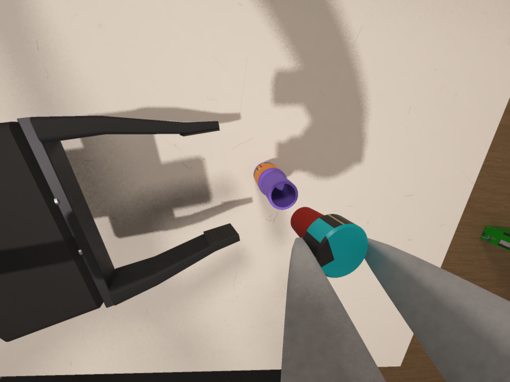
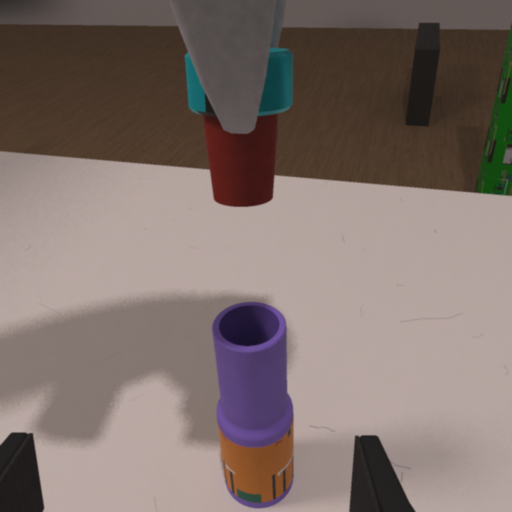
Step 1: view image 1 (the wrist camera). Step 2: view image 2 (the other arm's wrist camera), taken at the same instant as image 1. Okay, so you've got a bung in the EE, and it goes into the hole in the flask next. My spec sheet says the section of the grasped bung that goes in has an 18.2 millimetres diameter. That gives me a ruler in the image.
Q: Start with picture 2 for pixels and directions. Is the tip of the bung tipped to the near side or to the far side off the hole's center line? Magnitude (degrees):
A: 9 deg to the near side
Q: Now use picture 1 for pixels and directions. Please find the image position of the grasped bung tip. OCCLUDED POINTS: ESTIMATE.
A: [303, 219]
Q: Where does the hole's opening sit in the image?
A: [283, 195]
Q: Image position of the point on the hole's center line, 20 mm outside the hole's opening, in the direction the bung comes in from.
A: [290, 204]
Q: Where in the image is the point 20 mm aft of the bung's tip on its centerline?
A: [322, 235]
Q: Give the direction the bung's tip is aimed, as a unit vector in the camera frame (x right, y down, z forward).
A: [-0.28, -0.26, 0.92]
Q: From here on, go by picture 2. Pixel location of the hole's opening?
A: [249, 324]
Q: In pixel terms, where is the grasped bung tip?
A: [243, 197]
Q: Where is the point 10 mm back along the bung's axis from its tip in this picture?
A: [242, 159]
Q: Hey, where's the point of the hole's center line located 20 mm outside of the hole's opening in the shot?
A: [245, 272]
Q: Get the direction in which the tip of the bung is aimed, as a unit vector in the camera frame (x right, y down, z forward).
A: [0.02, 0.91, 0.42]
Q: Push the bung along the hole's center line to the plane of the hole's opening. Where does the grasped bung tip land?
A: [251, 324]
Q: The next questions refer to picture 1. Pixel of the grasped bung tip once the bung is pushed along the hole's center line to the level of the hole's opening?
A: [283, 196]
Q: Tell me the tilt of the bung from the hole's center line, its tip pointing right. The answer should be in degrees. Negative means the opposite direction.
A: -9
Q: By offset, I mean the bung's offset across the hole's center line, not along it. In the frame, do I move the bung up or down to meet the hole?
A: up
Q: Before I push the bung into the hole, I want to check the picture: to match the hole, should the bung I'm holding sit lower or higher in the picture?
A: higher
